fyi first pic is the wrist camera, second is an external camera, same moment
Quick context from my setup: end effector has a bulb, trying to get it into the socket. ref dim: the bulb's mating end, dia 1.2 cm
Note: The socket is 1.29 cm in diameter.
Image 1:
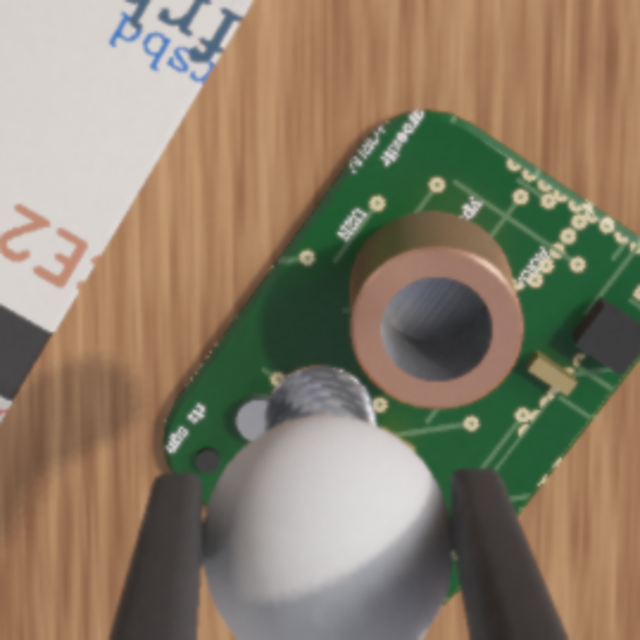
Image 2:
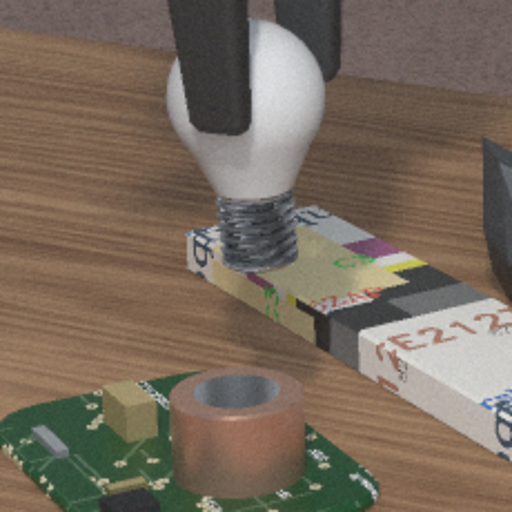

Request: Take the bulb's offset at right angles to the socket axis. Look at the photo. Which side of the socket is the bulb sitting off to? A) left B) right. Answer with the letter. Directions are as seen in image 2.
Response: B
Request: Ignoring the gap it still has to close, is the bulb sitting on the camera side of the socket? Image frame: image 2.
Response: No
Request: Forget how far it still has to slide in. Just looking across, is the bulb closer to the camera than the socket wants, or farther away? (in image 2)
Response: farther away
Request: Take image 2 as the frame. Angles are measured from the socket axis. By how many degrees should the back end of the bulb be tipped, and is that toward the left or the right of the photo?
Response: 3°, toward the right.
